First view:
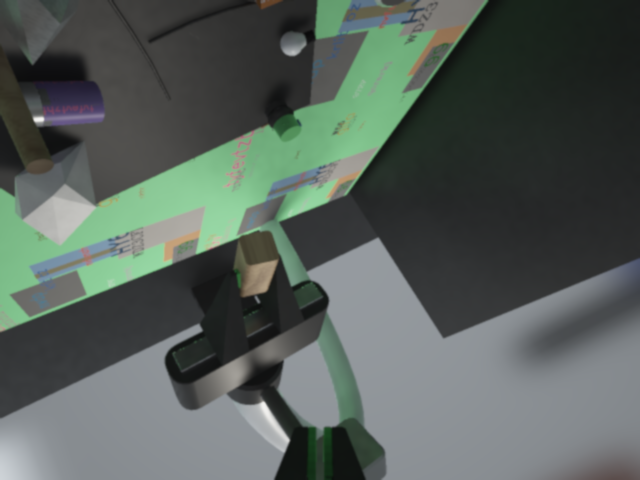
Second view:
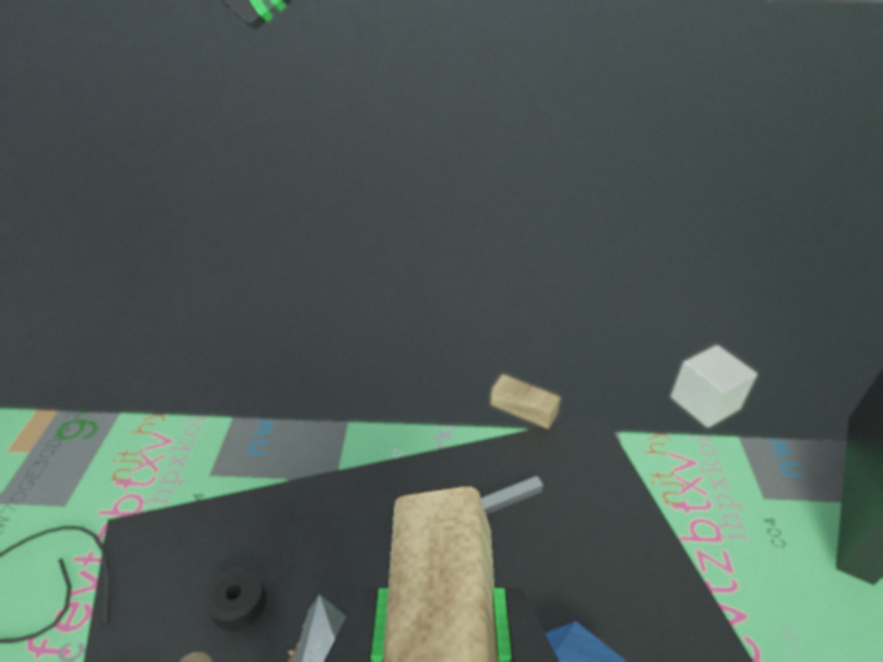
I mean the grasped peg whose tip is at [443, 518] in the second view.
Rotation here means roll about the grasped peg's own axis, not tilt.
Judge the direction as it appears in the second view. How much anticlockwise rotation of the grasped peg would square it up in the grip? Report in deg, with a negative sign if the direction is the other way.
-13
